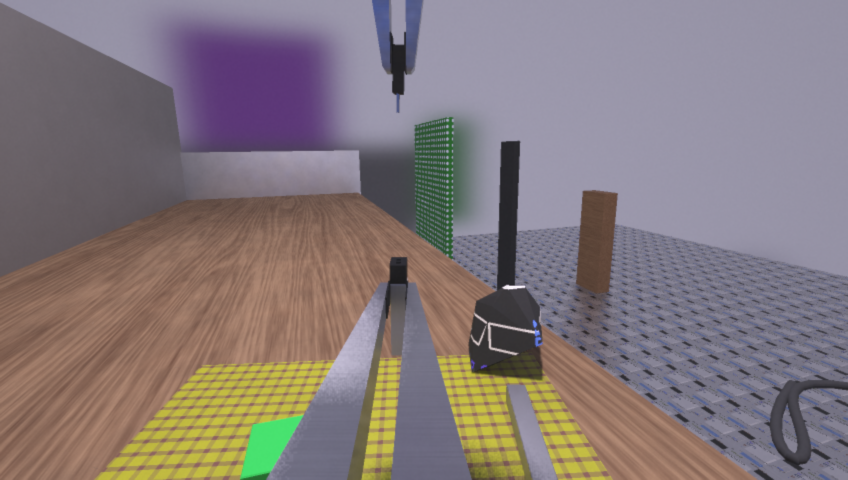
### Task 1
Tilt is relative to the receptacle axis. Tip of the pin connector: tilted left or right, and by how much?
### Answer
Left by 2.3°
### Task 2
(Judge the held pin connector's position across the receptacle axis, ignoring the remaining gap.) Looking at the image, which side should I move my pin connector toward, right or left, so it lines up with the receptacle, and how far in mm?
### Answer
Left, 1 mm
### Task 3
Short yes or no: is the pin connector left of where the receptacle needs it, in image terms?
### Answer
No
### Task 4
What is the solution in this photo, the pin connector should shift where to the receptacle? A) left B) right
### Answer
A
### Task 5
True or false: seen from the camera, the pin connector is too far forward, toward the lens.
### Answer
False
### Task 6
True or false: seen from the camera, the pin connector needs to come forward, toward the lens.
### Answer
True
